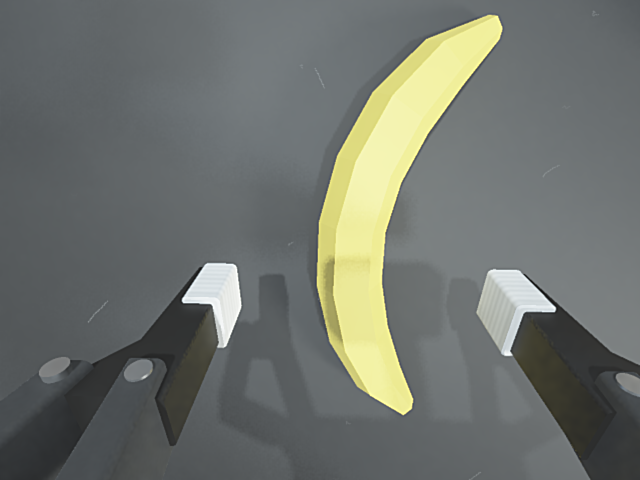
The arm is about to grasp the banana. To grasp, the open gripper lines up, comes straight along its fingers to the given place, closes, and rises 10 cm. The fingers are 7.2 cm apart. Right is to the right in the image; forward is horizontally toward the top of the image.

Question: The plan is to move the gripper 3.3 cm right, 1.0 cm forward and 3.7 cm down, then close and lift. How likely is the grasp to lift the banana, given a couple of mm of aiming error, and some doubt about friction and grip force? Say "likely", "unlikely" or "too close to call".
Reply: unlikely

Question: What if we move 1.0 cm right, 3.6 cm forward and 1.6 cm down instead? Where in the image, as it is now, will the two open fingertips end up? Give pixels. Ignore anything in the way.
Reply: [278, 166] and [502, 169]

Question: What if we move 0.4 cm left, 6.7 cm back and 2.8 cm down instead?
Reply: [255, 415] and [425, 420]

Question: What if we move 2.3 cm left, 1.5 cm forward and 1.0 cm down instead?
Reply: [176, 232] and [399, 236]

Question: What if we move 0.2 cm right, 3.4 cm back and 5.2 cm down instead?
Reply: [275, 317] and [427, 321]

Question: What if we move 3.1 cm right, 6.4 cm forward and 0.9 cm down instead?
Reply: [343, 66] and [598, 68]
